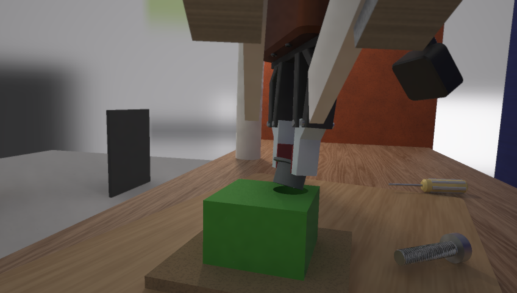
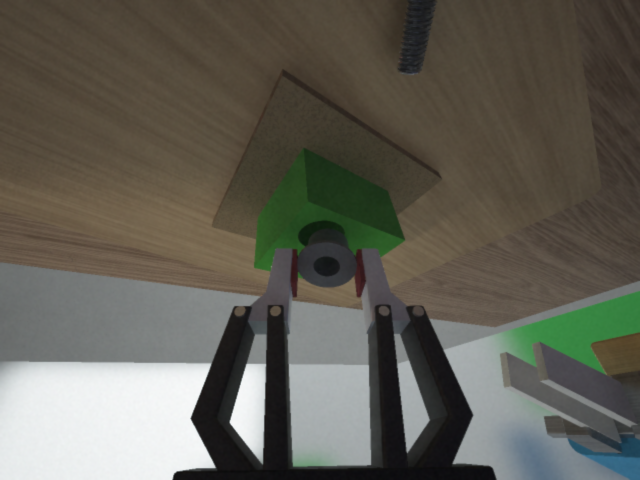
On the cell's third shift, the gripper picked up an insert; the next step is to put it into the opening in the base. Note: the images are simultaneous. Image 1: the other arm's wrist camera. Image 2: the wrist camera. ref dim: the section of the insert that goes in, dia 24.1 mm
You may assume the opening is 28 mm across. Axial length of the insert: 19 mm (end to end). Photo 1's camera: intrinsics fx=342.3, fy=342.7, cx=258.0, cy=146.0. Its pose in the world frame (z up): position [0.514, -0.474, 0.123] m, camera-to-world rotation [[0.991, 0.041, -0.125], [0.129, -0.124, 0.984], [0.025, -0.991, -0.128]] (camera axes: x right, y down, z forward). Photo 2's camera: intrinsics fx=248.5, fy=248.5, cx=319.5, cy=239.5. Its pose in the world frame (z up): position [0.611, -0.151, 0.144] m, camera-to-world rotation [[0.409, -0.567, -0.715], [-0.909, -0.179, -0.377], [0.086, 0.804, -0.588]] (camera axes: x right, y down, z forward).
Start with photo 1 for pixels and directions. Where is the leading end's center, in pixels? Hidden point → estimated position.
x=287, y=186

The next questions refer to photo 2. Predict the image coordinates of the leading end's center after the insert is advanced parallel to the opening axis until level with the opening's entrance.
x=327, y=239

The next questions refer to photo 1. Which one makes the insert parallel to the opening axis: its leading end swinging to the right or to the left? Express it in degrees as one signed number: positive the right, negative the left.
13

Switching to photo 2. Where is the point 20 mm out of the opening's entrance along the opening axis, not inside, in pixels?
x=324, y=264

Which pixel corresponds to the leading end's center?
x=328, y=245

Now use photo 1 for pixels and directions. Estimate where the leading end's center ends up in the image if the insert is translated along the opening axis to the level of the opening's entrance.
x=287, y=191

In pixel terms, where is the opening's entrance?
x=290, y=189

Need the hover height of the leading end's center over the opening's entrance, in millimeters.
4.2 mm

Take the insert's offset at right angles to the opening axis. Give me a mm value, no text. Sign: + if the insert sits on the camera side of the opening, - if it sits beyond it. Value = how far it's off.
4.9

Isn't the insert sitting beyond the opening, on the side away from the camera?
No

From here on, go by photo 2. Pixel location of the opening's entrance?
x=321, y=236

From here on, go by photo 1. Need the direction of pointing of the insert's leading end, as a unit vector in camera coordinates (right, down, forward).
[-0.27, 0.96, -0.11]

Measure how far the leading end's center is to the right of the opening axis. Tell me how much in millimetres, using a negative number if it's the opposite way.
-2.5

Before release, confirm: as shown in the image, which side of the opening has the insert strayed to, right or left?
Left

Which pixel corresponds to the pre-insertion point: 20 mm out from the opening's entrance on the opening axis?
x=291, y=165

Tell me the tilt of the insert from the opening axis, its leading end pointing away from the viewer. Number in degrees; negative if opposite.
-15

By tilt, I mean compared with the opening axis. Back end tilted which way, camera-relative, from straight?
Away from the camera.

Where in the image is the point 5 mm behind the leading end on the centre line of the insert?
x=289, y=179
